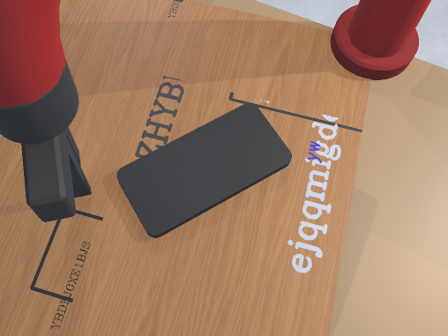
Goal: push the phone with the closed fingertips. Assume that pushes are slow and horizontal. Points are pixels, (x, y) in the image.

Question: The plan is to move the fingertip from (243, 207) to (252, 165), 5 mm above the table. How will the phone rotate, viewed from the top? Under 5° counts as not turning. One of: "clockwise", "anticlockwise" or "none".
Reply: anticlockwise
